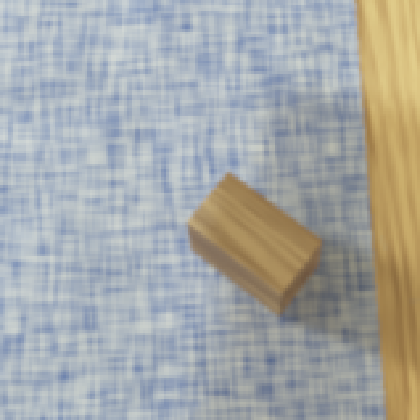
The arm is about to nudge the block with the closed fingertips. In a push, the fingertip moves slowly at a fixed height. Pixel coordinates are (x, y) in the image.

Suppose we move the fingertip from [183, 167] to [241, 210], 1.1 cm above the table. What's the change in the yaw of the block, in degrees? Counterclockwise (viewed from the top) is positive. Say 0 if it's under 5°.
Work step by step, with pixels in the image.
In the image, it goes mostly right.
The center of mass is at [254, 245].
The push's line passes above the center of mass.
Pushing right, above the center of mass, turns it clockwise.
Answer: -15
